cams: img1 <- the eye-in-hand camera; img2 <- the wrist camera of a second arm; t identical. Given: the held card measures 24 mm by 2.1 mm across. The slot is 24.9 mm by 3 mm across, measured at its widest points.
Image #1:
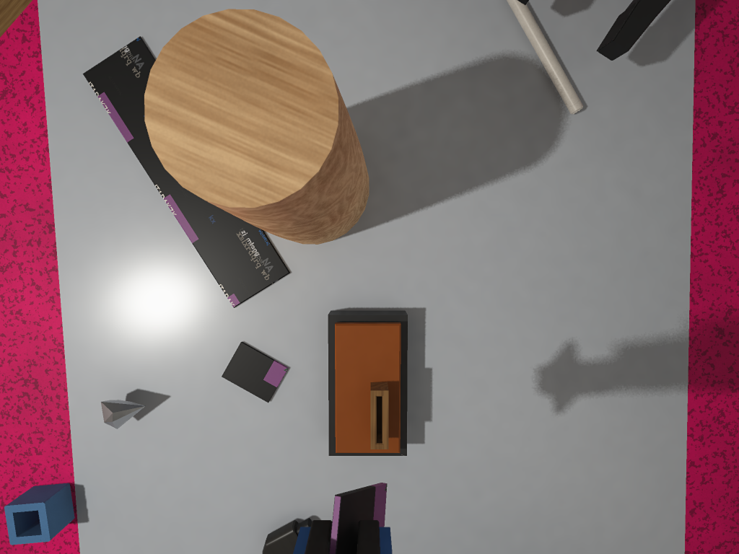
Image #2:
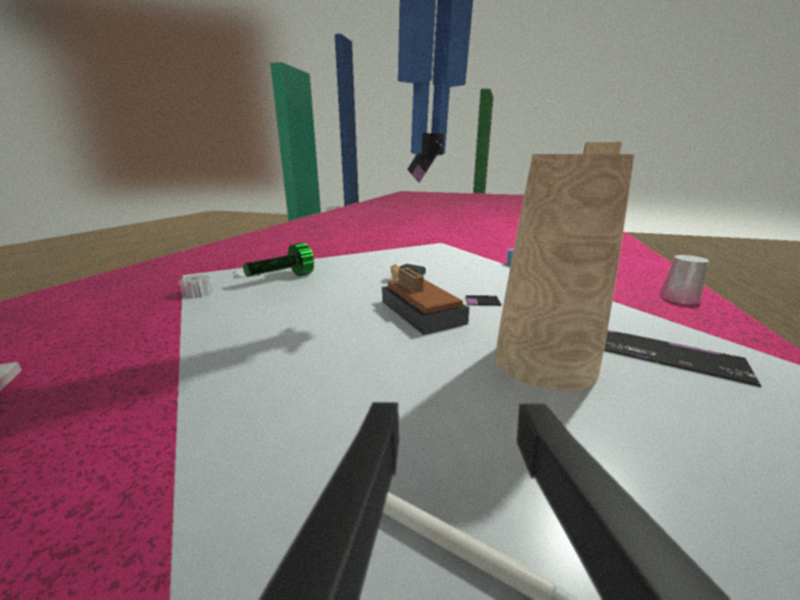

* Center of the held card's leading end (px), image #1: [381, 523]
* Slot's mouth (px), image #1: [379, 420]
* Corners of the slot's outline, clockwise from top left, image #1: [376, 396], [382, 396], [382, 443], [376, 443]
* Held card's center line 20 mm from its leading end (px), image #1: [353, 536]
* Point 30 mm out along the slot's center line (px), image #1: [381, 447]
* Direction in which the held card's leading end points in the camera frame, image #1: [0.42, 0.31, 0.85]
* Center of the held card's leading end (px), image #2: [412, 176]
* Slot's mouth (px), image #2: [410, 272]
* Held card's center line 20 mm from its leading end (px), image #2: [426, 154]
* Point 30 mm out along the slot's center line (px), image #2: [411, 239]
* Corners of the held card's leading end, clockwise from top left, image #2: [406, 169], [408, 170], [419, 183], [417, 182]
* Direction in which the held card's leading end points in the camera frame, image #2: [-0.55, 0.72, 0.43]
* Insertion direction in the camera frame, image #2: [-0.01, 0.93, 0.37]
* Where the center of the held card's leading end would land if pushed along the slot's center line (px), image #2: [411, 272]
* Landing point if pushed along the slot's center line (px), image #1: [377, 420]
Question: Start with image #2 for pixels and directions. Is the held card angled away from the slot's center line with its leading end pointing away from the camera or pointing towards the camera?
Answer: Away
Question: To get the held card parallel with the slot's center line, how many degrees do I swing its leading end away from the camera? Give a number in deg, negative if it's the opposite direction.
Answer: -8
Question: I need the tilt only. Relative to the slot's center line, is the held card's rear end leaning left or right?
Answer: Right
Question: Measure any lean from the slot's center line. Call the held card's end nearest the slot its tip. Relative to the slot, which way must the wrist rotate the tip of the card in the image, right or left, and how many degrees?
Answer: Right, 33 degrees
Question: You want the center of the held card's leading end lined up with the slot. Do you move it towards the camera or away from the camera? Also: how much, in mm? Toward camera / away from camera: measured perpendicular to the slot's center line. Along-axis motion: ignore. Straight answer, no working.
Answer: 0.9 mm towards
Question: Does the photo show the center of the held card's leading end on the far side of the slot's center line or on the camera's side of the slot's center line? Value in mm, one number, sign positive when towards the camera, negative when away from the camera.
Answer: -0.9
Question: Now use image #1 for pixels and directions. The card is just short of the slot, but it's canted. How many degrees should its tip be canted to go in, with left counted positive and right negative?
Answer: +24°
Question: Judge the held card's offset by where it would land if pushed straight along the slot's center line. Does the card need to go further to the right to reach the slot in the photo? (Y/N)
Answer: Y
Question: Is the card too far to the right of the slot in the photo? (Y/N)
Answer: N
